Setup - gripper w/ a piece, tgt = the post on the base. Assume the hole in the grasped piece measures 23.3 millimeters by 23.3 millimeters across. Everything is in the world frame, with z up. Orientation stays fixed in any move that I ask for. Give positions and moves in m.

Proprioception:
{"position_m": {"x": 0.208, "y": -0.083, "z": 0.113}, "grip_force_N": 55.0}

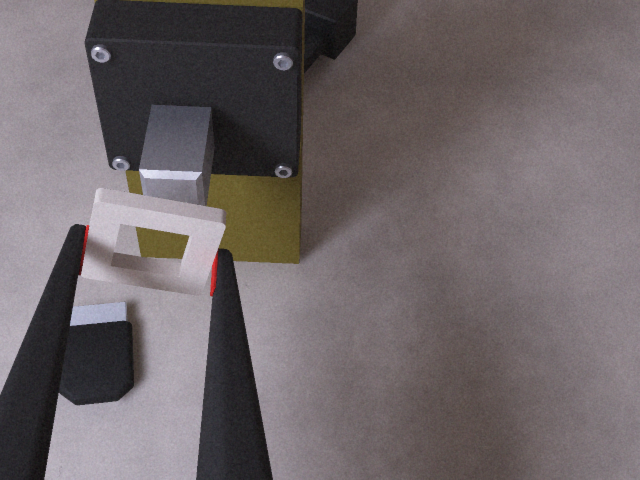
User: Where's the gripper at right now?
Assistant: {"x": 0.208, "y": -0.083, "z": 0.113}

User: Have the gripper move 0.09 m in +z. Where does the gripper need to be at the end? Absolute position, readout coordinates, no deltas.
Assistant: {"x": 0.208, "y": -0.083, "z": 0.203}
